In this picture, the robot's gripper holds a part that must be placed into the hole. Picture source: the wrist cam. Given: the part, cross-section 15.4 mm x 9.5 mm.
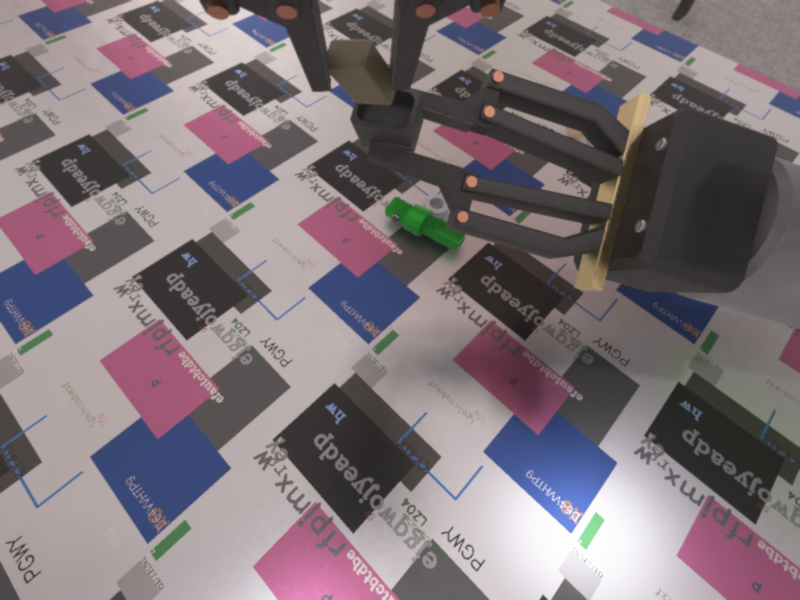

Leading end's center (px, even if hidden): [377, 92]
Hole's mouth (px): [385, 106]
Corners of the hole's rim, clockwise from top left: [364, 81], [416, 94], [406, 131], [354, 118]
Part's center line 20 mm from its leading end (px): [348, 55]
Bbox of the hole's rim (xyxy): [354, 81, 416, 131]
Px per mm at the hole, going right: 2.7
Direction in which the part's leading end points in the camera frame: [0.40, 0.12, 0.91]
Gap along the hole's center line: 12.5 mm
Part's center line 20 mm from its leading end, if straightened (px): [367, 57]
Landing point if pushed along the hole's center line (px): [381, 109]
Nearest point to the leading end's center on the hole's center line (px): [380, 89]
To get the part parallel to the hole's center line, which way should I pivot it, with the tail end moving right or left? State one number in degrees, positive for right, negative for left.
+16
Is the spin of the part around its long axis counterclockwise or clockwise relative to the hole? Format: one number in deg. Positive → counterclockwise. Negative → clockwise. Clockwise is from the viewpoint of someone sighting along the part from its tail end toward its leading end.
0
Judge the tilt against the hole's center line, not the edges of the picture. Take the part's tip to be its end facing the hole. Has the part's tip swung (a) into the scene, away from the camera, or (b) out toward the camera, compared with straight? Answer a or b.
b
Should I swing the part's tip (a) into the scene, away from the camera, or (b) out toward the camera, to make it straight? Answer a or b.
a
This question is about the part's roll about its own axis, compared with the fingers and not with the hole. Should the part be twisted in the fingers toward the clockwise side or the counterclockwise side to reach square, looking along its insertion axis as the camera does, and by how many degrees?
the counterclockwise side, 21 degrees
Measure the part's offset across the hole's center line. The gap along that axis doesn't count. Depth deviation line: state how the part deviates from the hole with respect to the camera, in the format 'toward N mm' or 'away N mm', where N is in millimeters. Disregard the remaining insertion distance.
toward 0.8 mm
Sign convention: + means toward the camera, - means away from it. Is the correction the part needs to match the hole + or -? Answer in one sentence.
The correction is -.
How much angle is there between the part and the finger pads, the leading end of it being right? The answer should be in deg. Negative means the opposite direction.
+26
